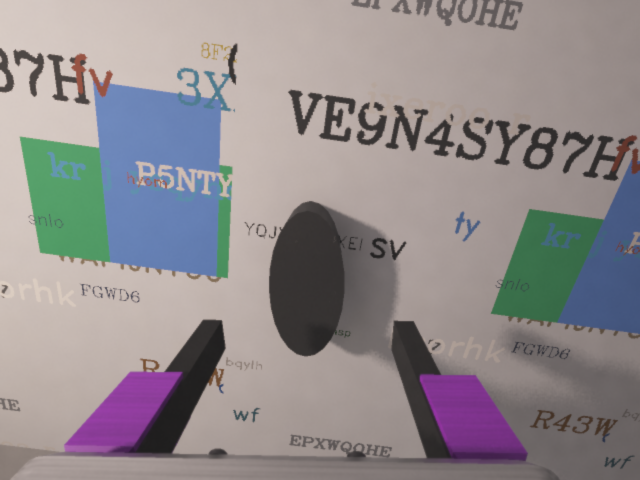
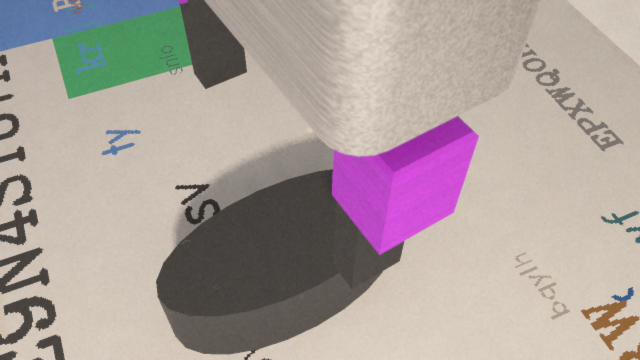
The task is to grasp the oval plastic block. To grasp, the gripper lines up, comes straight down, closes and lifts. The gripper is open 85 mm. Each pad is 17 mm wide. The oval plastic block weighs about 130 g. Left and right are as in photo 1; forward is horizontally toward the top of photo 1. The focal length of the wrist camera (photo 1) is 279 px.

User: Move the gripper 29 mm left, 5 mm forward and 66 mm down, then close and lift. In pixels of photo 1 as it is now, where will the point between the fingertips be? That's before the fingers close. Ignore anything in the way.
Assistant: (274, 271)

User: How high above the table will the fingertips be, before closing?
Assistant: 11 mm

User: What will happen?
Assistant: A finger hits the oval plastic block on the way in.
